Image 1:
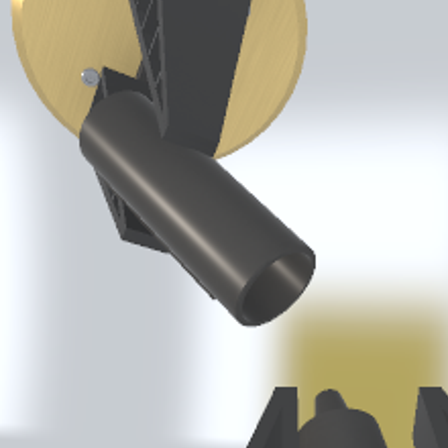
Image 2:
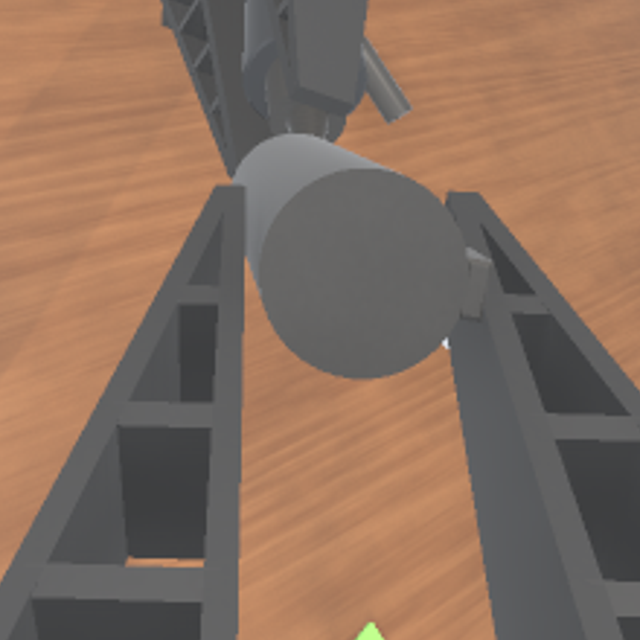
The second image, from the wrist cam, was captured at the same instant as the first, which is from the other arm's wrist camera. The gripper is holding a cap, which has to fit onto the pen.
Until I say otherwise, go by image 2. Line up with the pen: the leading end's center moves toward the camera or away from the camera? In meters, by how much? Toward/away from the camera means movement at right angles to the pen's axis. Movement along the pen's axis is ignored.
Away, 0.0076 m
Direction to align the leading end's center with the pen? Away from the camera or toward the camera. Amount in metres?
Away, 0.0076 m
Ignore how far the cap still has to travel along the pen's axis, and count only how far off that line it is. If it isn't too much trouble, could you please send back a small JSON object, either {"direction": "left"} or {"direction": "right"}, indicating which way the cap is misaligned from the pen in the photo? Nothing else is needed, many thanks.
{"direction": "left"}
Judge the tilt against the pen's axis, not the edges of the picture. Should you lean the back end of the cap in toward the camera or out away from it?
away
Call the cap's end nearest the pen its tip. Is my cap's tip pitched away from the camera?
Yes.
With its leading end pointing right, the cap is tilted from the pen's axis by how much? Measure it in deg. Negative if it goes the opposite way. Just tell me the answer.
-6.6
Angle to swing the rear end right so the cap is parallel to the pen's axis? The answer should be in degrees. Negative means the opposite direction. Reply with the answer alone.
-6.6
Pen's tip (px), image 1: [327, 398]
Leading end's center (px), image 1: [277, 288]
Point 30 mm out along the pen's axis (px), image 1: [298, 279]
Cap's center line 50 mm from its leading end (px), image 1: [123, 135]
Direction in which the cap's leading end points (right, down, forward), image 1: [0.63, 0.63, -0.45]
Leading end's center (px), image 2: [295, 198]
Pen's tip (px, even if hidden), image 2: [309, 149]
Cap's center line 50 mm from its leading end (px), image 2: [360, 269]
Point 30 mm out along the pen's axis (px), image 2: [318, 288]
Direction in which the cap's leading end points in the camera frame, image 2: [-0.05, -0.01, 1.00]
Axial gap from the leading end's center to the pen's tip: 0.0204 m
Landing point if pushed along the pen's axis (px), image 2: [291, 111]
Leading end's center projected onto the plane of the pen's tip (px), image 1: [295, 374]
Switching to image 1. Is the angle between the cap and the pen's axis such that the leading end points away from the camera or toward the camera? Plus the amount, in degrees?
Away, 18.6 deg
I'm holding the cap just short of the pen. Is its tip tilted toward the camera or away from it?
Away from the camera.
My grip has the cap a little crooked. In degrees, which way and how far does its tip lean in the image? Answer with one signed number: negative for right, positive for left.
-28.7°
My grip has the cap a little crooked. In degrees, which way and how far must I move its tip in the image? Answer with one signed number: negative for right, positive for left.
28.7°
